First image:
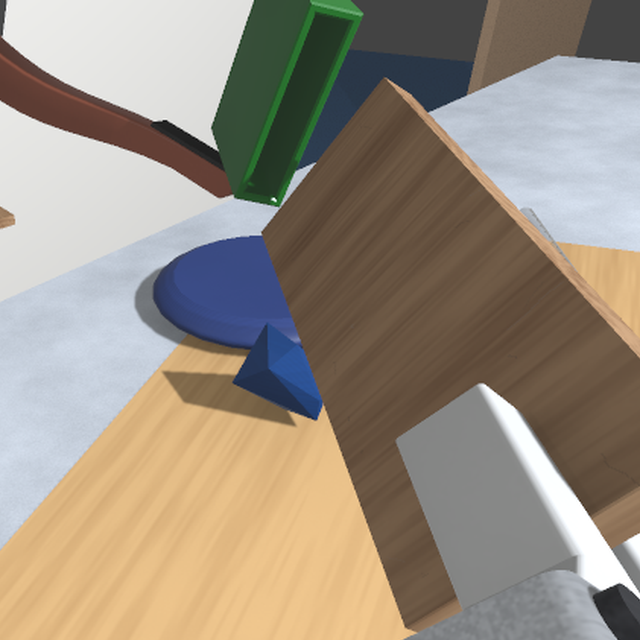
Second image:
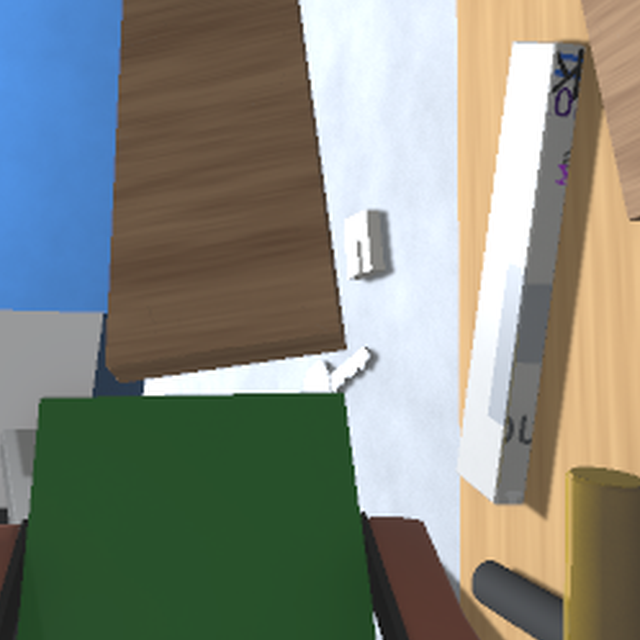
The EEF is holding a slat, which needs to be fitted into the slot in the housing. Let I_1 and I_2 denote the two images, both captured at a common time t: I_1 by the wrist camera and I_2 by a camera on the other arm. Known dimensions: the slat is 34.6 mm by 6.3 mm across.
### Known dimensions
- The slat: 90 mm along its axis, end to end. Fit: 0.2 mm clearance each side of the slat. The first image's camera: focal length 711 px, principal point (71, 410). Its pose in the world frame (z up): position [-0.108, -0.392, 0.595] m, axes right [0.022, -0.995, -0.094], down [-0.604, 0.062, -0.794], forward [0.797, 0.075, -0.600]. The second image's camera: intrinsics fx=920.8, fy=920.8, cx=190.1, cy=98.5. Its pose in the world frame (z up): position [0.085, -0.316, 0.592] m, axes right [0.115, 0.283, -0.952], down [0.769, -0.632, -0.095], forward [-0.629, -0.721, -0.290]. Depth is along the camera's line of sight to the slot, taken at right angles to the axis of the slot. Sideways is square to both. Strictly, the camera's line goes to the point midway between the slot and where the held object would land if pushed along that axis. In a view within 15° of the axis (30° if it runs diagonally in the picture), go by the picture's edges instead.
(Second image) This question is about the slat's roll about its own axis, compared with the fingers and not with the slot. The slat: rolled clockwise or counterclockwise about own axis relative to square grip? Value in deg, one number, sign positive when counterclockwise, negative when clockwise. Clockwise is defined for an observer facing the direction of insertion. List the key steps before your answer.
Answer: Across its tip, its midline runs from (112, 375) to (343, 341)
Square in the fingers, that would run from (119, 382) to (339, 333)
So it's rolled about 8° counterclockwise
Answer: 8

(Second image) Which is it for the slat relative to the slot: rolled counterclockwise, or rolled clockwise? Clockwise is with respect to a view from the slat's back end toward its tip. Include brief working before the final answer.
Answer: Across its tip, its midline runs from (112, 375) to (343, 341)
Matched to the slot, that would run from (105, 361) to (344, 356)
So it's rolled about 16° clockwise
Answer: Clockwise

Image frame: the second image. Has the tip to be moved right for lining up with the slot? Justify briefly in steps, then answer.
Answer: Tip at (224, 358), slot at (192, 409)
Gap along the axis ≈ 10.4 mm
Pushed straight in, it lands at (228, 429)
Its miss has a component of 34.9 px right
Scale that way ≈ 7.45 px/mm
Offset = 34.9 / 7.45 = 4.7 mm
Answer: No

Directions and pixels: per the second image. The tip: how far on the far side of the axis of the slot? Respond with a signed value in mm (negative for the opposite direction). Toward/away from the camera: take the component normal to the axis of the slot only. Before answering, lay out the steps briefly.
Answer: The second image: tip at (224, 358), slot at (192, 409)
The first image: tip at (330, 167), slot at (293, 114)
Let g be the gap along the axis, d the offset away from the second image's camera, and s the offset to the right in the second image
s ≈ 4.7 mm
In the second image it looks 6.9 mm out along the axis: 0.93 g - 0.38 d + 0.01 s = 6.9
In the first image it looks 12.2 mm out along the axis: 0.43 g + 0.7 d + 0.57 s = 12.2
Solving: g = 10.3 mm, d = 7.3 mm
Answer: 7.3
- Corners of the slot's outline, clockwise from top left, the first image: (315, 14), (350, 22), (275, 199), (245, 193)
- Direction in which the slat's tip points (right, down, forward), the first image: [0.01, -0.68, 0.73]
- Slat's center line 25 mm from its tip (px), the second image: (218, 214)
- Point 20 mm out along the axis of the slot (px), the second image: (190, 275)
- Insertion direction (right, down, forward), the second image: [0.02, 0.75, -0.66]
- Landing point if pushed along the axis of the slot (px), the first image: (317, 145)
